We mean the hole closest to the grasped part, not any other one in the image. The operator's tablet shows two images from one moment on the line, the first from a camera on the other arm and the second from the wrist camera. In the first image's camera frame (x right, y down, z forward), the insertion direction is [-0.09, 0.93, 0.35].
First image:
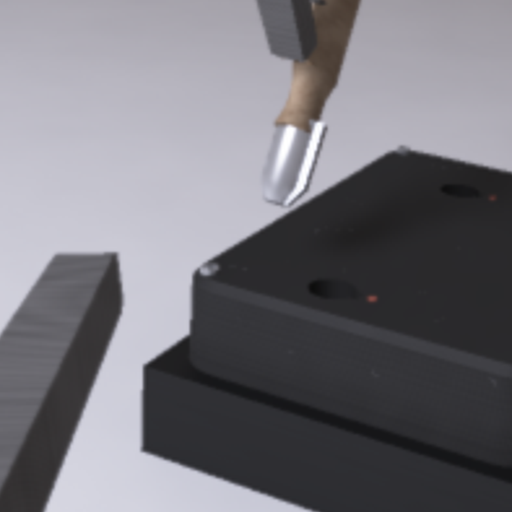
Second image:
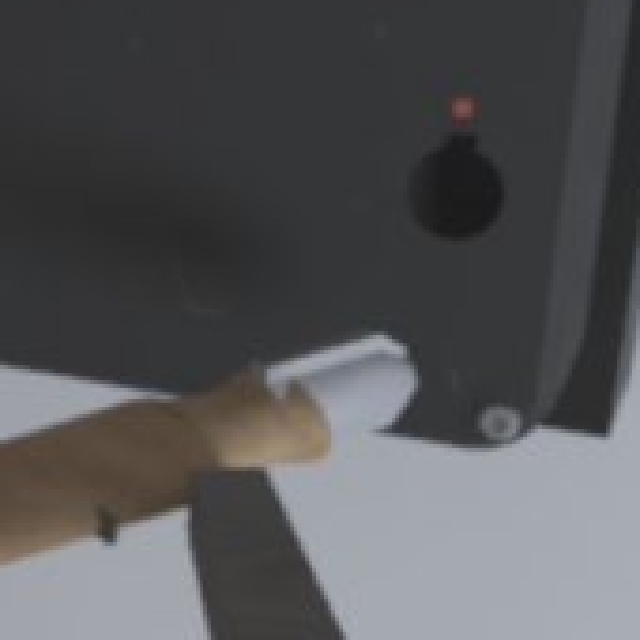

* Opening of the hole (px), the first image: (332, 288)
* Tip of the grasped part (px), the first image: (274, 202)
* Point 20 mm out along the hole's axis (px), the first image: (339, 202)
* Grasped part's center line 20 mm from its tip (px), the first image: (301, 116)
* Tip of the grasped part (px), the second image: (398, 376)
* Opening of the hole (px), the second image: (454, 193)
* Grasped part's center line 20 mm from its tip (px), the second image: (251, 422)
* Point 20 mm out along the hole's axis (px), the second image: (409, 247)
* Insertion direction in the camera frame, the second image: [0.47, -0.38, 0.79]
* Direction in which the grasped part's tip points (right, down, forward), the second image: [0.86, -0.25, 0.45]
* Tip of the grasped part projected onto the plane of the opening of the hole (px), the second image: (434, 325)
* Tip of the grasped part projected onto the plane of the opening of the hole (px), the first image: (270, 270)
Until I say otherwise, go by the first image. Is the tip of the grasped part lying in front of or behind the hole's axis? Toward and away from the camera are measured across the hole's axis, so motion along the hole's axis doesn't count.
Behind
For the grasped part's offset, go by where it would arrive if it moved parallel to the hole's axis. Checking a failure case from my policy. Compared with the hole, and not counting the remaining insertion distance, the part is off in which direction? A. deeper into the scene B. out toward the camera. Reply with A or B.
A
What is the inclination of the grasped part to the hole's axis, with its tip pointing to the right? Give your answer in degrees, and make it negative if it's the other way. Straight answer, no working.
-12.9
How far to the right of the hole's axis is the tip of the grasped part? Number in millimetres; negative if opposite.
-14
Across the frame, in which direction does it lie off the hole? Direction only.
left
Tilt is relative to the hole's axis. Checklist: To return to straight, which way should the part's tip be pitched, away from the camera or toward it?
The tip should be pitched 28.9° away from the camera.
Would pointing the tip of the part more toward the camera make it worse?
Yes
